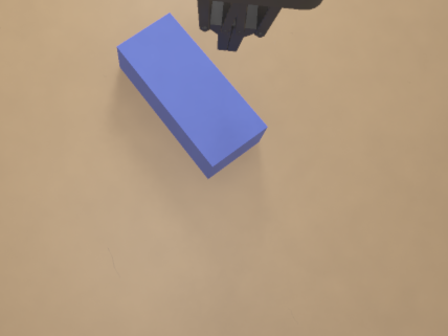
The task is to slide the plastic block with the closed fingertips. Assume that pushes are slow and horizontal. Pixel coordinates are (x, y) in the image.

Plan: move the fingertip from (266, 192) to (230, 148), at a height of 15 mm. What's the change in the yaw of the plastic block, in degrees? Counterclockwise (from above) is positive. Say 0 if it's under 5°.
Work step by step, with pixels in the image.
In the image, it goes mostly up.
The center of mass is at (188, 94).
The push's line passes through the center of mass.
Pushing up, through the center of mass, slides it with almost no turn.
Answer: 0
